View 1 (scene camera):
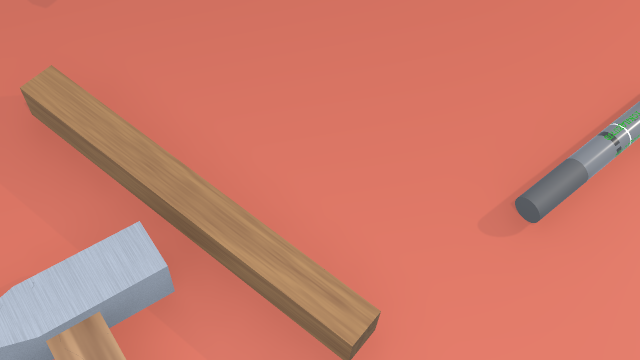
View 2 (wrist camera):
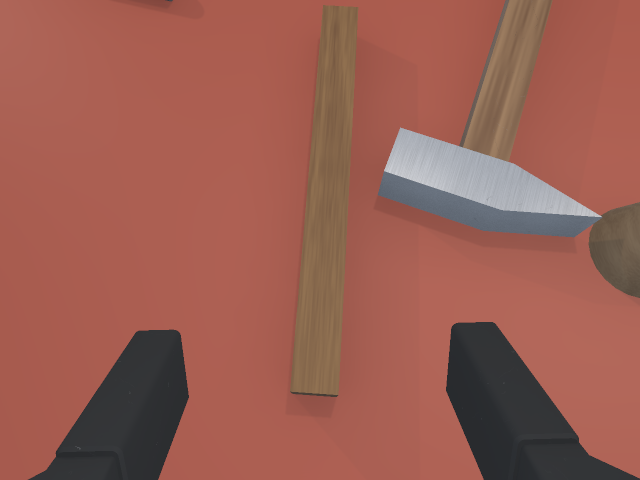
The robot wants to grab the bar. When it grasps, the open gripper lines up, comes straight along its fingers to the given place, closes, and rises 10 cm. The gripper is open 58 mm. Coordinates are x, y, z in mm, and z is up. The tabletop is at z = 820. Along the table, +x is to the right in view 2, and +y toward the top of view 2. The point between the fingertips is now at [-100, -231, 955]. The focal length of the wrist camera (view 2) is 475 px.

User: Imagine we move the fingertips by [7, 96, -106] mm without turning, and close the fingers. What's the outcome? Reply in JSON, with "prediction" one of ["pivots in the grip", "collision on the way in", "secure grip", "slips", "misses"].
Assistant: {"prediction": "misses"}

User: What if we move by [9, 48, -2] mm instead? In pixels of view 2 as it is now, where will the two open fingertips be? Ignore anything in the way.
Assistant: [241, 175] and [464, 170]

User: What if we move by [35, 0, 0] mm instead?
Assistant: [346, 365] and [607, 358]

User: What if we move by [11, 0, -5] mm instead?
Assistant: [240, 367] and [490, 361]

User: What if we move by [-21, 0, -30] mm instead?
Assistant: [139, 376] and [347, 371]

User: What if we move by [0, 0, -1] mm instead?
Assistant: [187, 366] and [446, 359]

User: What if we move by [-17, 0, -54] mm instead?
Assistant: [176, 382] and [353, 377]

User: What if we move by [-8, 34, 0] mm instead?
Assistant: [168, 222] and [404, 217]

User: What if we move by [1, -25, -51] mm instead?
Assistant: [224, 467] and [415, 461]
